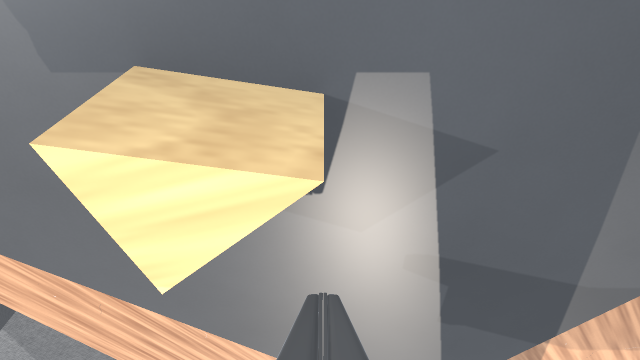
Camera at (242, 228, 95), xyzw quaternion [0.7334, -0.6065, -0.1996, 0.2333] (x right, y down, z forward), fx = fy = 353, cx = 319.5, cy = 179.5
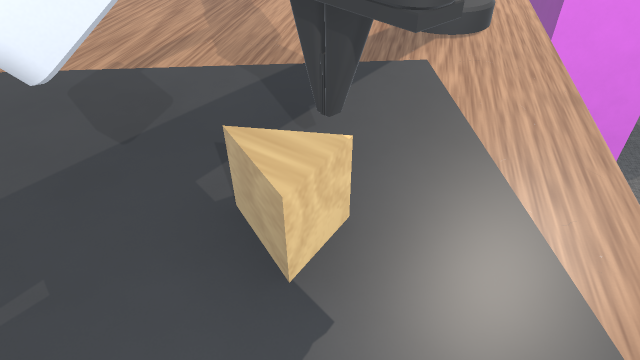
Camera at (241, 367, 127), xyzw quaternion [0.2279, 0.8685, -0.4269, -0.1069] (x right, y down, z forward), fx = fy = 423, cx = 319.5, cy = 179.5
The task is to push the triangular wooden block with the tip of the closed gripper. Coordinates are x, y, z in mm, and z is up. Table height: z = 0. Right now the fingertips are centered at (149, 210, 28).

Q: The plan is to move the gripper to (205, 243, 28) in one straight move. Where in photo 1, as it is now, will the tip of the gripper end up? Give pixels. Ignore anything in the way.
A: (216, 121)

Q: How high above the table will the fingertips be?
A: 28 mm

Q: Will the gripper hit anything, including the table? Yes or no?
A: Yes

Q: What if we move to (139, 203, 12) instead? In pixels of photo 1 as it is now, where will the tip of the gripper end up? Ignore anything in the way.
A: (336, 282)

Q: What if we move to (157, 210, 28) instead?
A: (327, 285)
